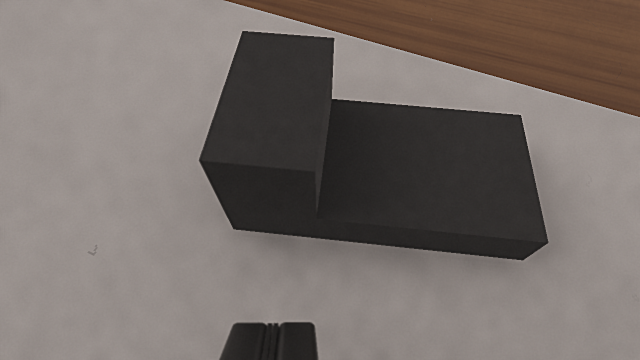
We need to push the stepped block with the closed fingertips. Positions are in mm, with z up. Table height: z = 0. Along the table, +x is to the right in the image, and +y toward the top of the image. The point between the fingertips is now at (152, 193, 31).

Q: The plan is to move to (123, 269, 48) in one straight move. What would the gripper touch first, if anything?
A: The stepped block

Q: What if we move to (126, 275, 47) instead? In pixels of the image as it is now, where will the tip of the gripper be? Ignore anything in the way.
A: (199, 35)

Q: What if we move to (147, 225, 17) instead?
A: (270, 229)

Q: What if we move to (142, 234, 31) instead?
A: (248, 180)

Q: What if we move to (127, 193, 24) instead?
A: (170, 342)

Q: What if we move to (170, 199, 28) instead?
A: (351, 312)

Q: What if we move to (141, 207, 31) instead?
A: (232, 276)
